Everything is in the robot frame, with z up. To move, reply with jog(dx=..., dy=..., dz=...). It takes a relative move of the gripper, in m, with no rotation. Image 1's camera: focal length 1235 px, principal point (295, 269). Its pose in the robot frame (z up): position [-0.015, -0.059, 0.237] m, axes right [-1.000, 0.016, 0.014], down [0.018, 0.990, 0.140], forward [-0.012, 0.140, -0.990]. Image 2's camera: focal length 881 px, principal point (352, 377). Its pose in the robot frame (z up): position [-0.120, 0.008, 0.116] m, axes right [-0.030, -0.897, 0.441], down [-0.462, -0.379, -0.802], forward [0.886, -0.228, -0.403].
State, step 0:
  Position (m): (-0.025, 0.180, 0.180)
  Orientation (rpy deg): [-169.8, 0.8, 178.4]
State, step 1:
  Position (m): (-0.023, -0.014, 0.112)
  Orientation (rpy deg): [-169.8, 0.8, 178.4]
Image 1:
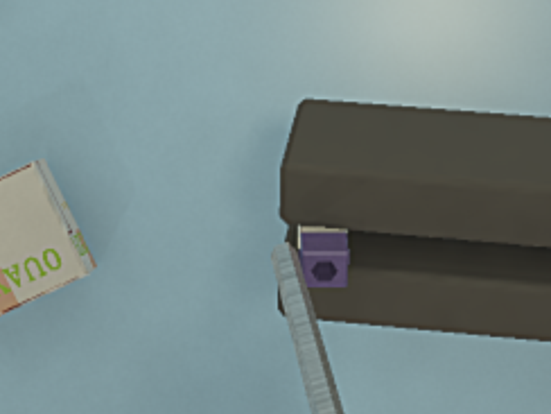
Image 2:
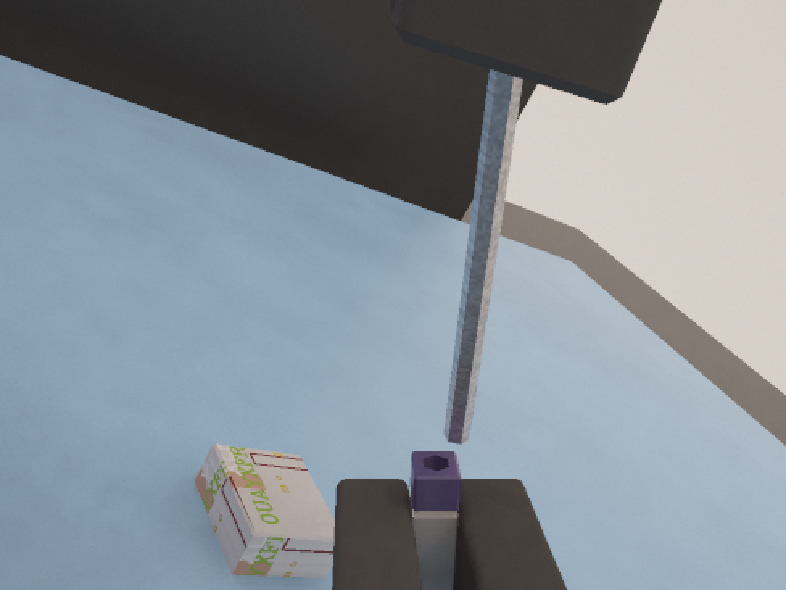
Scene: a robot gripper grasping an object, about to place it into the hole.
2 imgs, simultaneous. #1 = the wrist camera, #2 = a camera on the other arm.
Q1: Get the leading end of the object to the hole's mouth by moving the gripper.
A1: jog(dx=-0.006, dy=0.003, dz=-0.002)
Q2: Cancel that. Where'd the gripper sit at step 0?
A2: (-0.025, 0.180, 0.180)
